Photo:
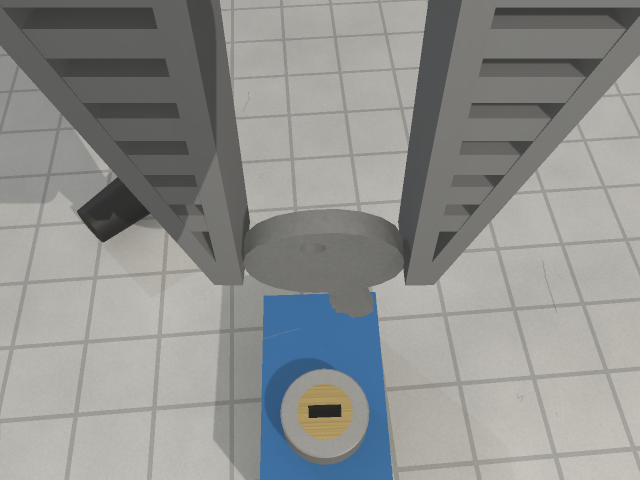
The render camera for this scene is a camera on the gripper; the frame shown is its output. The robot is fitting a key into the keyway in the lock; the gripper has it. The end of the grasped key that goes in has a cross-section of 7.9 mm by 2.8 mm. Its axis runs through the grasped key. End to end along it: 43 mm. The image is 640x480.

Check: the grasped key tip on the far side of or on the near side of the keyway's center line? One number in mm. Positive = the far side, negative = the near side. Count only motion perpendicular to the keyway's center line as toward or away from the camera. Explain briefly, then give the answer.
Tip at (356, 310), keyway at (324, 411)
Gap along the axis ≈ 34.6 mm
Pushed straight in, it lands at (350, 367)
Its miss has a component of 45.8 px to the far side
Scale that way ≈ 3.88 px/mm
Offset = 45.8 / 3.88 = 11.8 mm
Final answer: 11.8
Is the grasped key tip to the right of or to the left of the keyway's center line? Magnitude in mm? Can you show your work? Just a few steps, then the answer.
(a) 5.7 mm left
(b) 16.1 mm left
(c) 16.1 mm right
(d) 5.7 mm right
Tip at (356, 310), keyway at (324, 411)
Gap along the axis ≈ 34.6 mm
Pushed straight in, it lands at (350, 367)
Its miss has a component of 22.6 px right
Scale that way ≈ 3.94 px/mm
Offset = 22.6 / 3.94 = 5.7 mm
Final answer: d
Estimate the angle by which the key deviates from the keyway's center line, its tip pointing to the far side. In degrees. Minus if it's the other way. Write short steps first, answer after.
Tip at (356, 310)
30 mm back along its center line: (325, 257)
If it were straight, that would be at (365, 233)
The difference has a component of 23.4 px to the near side
At about 5.23 px/mm, that's 23.4 / 5.23 = 4.5 mm
Its top leans asin(4.5 / 30) = 9° that way, so its tip points to the far side
Final answer: 9
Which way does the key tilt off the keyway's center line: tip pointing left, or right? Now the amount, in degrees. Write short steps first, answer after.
Tip at (356, 310)
30 mm back along its center line: (325, 257)
If it were straight, that would be at (365, 233)
The difference has a component of 38.6 px left
At about 6.13 px/mm, that's 38.6 / 6.13 = 6.3 mm
Its top leans asin(6.3 / 30) = 12° that way, so its tip points right
Final answer: right, 12°
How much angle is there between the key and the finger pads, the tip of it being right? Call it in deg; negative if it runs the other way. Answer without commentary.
13
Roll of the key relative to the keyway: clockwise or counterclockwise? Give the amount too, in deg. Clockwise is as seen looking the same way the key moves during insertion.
clockwise, 2°
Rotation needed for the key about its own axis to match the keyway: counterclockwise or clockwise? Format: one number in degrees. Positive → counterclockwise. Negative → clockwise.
2
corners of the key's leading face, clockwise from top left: (350, 304), (362, 303), (362, 316), (351, 317)
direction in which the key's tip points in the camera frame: [0.22, 0.40, 0.89]
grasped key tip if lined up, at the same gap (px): (325, 363)
